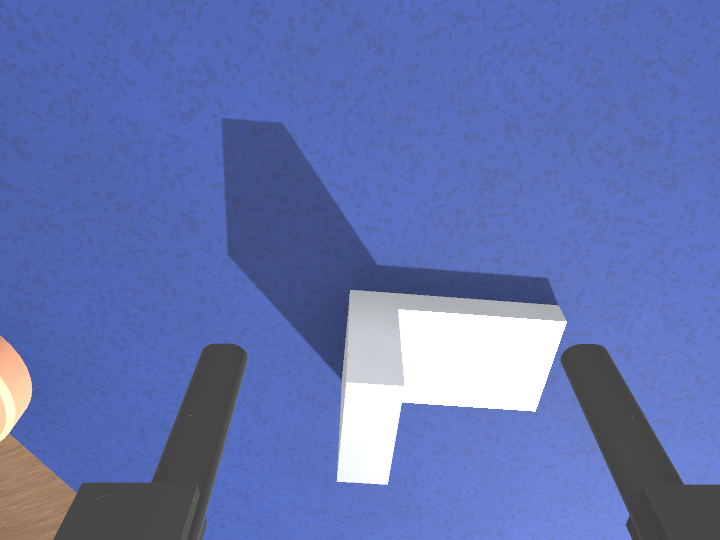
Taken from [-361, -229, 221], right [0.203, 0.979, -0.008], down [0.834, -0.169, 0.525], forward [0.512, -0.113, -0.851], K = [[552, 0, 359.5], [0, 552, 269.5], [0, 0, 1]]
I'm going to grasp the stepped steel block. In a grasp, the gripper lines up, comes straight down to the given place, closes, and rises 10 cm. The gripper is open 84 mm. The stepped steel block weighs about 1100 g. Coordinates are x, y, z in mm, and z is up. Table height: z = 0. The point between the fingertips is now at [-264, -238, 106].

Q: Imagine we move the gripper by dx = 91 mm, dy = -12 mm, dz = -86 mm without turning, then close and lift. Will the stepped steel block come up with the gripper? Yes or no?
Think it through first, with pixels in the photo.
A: Open fingertips: [312, 383] and [484, 383]
Their height above the table: 20 mm
Way in: clear.
The fingers overlap it by 44 mm from their tips.
Width at the pads: 22 mm
Once gripped, the pads press on it head-on.
Weight: about 1100 g
Center of mass: [412, 370], 25 mm horizontally from the middle of where it's gripped
The pads can hold that.
Answer: Yes

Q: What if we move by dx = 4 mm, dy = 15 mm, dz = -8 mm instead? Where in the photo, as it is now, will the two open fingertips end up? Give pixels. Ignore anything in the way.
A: [307, 337] and [604, 337]

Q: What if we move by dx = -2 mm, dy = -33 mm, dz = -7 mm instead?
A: [141, 348] and [434, 349]
